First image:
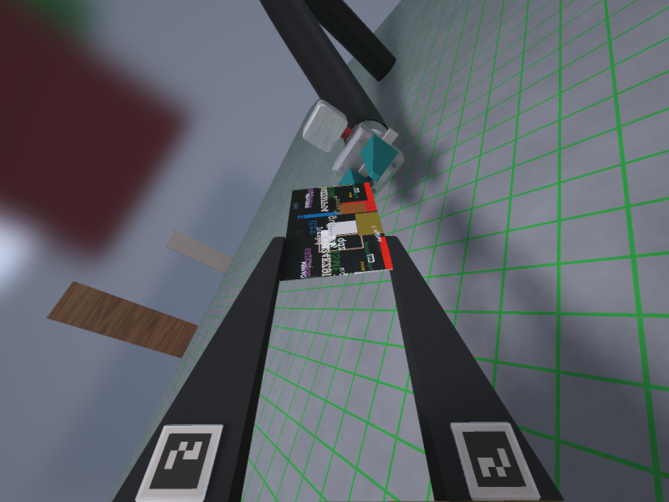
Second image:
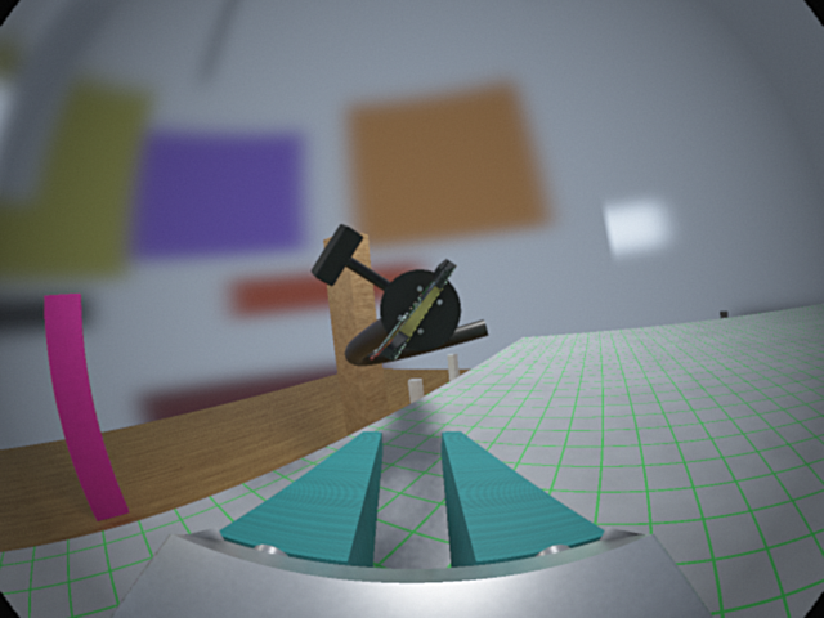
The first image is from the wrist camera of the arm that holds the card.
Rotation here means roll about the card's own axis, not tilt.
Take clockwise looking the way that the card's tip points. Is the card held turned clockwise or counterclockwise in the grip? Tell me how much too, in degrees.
counterclockwise, 5°

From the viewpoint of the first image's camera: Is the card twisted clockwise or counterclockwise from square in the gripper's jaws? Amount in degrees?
counterclockwise, 5°

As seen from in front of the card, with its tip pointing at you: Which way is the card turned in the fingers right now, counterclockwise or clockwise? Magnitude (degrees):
clockwise, 5°

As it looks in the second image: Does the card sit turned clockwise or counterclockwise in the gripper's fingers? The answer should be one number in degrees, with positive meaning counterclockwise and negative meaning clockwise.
-5
